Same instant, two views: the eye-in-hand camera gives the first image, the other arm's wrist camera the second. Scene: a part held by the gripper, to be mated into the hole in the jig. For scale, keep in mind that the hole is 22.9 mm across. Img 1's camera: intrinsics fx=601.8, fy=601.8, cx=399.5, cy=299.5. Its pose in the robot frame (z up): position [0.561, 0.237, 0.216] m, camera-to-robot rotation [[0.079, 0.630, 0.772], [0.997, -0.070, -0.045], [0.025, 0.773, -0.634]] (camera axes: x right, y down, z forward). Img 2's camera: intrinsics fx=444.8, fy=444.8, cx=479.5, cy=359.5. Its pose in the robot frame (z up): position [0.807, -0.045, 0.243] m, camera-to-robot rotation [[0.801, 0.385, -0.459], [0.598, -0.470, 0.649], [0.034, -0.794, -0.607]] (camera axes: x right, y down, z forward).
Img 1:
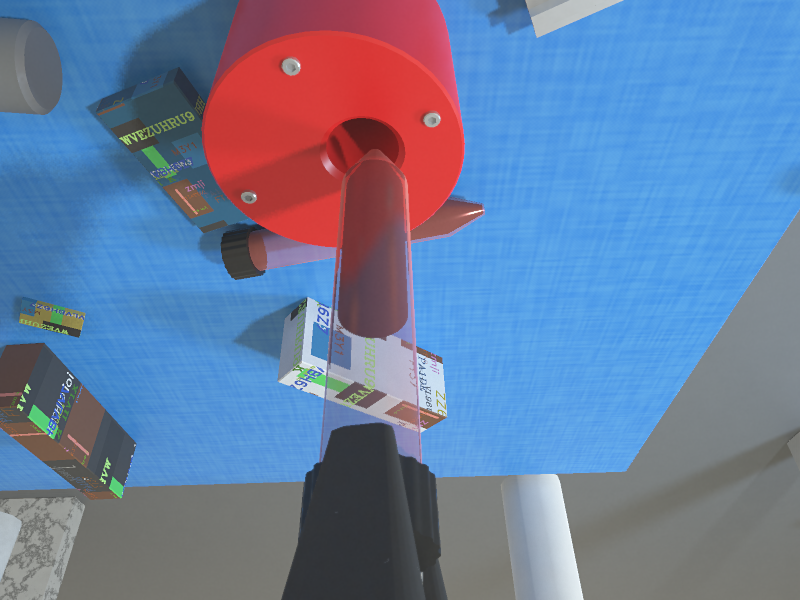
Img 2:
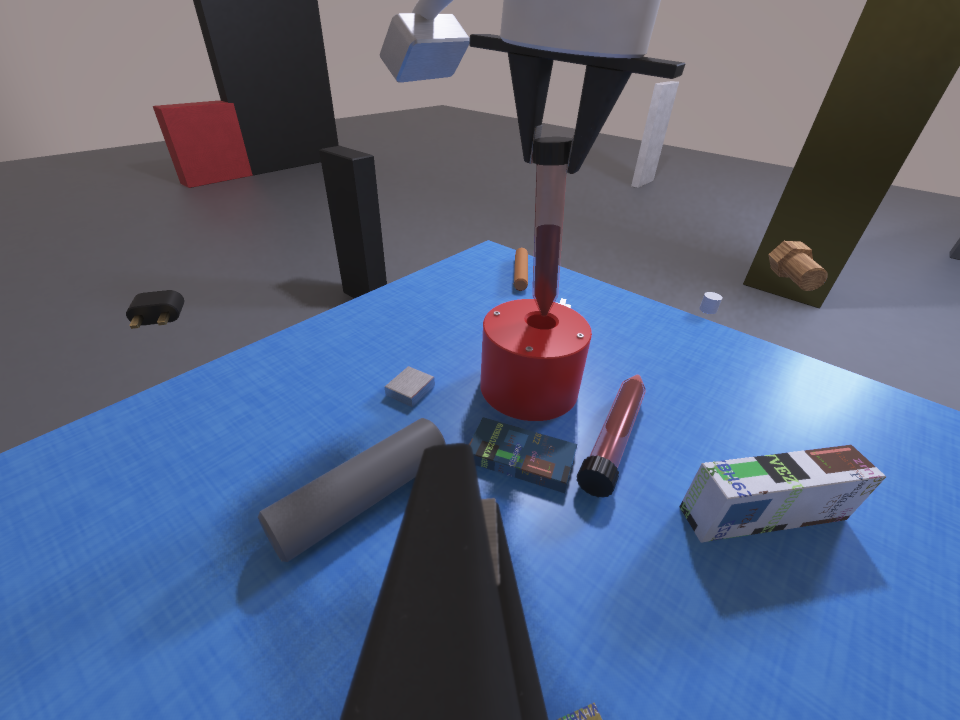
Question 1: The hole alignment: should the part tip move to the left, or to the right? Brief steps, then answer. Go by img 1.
Tip at (375, 155), hole at (362, 153)
Gap along the axis ≈ 2.1 mm
Pushed straight in, it lands at (375, 151)
Its miss has a component of 12.6 px to the right
Scale that way ≈ 3.2 px/mm
Offset = 12.6 / 3.2 = 3.9 mm
Answer: left
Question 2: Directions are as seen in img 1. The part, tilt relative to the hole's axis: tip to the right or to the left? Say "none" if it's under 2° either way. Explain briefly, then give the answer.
Tip at (375, 155)
50 mm back along its center line: (373, 263)
If it were straight, that would be at (375, 275)
The difference has a component of 1.7 px to the left
At about 3.92 px/mm, that's 1.7 / 3.92 = 0.4 mm
Its tail end leans asin(0.4 / 50) = 0° that way
Answer: none
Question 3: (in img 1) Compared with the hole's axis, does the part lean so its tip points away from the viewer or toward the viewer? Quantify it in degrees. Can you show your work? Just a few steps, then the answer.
If it were straight, the part would be seen about 37° from end-on
It's seen about 32° from end-on
Its tail end leans 37 - 32 = 5° toward the viewer, so its tip points away from the viewer
Answer: 5° away
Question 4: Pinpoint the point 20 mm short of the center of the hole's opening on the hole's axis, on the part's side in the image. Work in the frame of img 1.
(361, 195)
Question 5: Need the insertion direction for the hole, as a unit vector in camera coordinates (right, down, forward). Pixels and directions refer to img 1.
[-0.03, -0.77, 0.63]
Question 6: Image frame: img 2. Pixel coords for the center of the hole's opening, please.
(541, 319)
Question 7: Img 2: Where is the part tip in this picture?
(544, 315)
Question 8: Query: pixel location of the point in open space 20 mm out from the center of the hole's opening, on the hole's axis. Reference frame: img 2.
(544, 297)
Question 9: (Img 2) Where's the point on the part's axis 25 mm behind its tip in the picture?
(545, 285)
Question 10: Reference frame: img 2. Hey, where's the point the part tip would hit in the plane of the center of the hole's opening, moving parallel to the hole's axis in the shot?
(543, 317)
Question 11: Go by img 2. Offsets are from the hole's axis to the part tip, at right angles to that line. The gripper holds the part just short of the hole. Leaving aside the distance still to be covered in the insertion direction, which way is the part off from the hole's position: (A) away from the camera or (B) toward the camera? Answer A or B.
A
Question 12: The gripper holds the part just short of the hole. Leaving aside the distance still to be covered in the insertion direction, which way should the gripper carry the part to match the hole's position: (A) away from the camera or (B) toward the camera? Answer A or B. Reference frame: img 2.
B
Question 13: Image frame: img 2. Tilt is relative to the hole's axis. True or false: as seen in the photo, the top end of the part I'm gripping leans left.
True
